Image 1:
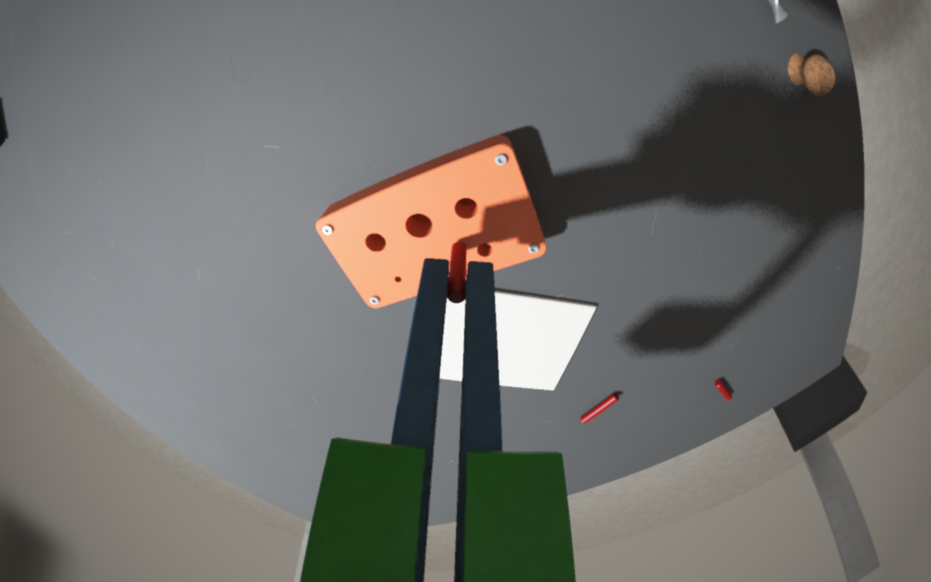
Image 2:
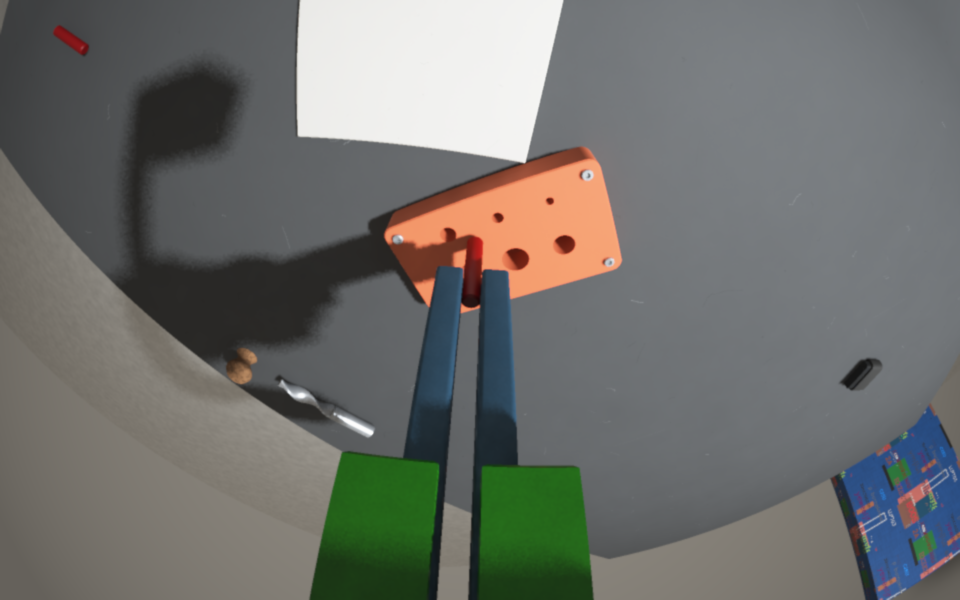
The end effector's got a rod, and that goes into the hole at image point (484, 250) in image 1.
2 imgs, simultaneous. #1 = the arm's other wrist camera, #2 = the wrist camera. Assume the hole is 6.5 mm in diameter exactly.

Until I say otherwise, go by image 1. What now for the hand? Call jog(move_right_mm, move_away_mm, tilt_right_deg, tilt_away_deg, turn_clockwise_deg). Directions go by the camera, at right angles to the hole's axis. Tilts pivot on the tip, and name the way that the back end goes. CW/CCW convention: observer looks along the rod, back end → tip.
jog(10.5, 2.2, 0, 2, 0)

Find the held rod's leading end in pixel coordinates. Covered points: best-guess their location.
(459, 247)

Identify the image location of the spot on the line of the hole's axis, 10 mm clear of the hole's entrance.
(485, 263)

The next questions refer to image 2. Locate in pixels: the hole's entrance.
(448, 234)

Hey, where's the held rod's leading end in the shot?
(475, 242)

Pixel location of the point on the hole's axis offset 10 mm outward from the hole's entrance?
(445, 248)

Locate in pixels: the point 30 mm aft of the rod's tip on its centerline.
(471, 294)

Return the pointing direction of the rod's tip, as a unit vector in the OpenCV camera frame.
[0.03, -0.68, 0.73]

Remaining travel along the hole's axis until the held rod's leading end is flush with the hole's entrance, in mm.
2 mm

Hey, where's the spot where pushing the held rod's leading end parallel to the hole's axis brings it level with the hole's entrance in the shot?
(475, 239)

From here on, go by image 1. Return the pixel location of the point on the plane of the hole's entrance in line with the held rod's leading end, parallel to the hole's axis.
(459, 245)
